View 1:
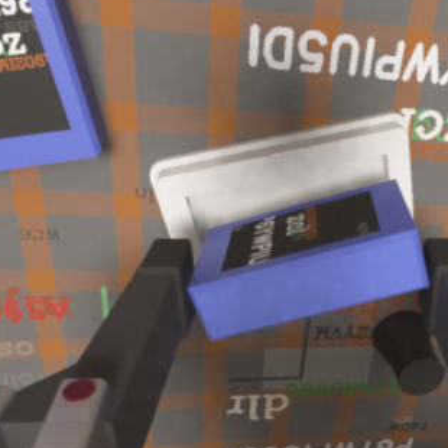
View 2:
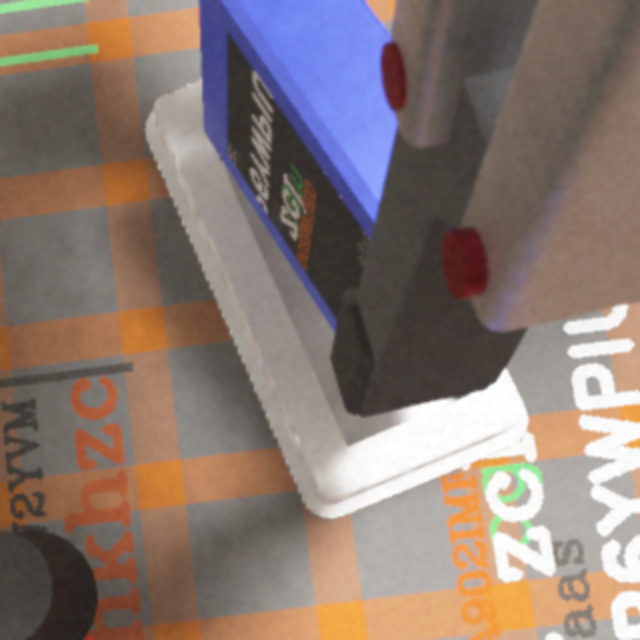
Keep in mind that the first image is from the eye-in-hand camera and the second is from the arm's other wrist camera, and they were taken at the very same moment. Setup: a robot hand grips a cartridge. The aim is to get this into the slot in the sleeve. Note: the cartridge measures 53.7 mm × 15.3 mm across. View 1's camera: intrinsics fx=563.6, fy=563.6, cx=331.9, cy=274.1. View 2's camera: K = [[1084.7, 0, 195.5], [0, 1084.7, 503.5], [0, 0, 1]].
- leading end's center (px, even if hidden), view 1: x=308, y=226
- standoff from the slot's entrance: 10.4 mm

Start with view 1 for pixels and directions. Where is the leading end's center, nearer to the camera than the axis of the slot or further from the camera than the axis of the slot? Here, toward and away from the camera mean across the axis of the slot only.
further

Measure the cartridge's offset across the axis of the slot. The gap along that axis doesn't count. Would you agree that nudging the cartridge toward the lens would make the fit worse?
No

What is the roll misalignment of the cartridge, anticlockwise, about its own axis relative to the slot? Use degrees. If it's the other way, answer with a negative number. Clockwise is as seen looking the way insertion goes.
7

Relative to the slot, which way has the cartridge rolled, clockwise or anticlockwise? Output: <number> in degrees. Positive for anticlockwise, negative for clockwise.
7

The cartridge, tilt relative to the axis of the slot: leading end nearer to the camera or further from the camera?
further

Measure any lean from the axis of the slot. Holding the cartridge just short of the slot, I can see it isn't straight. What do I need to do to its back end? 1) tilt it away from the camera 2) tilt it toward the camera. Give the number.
1
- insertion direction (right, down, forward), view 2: [0.06, 0.14, 0.99]
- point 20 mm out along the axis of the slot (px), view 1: x=304, y=239

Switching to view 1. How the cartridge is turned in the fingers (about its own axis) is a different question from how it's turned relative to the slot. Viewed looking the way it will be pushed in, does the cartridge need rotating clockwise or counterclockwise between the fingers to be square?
clockwise

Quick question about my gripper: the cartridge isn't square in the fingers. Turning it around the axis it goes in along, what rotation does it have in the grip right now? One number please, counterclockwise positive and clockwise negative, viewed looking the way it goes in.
16°
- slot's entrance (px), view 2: x=333, y=254
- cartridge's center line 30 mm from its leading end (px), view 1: x=308, y=278
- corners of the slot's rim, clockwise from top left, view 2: x=202, y=119, x=320, y=70, x=471, y=395, x=347, y=447
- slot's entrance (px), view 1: x=294, y=207
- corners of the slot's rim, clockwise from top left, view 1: x=185, y=197, x=387, y=154, x=392, y=216, x=204, y=258
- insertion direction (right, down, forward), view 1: [-0.20, -0.53, 0.83]
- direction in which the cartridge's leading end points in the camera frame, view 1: [-0.04, -0.48, 0.88]
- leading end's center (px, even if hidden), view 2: x=334, y=247
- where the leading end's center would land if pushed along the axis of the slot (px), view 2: x=329, y=271
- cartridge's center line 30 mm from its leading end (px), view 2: x=356, y=119
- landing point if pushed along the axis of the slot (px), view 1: x=302, y=210
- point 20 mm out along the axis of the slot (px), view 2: x=343, y=202
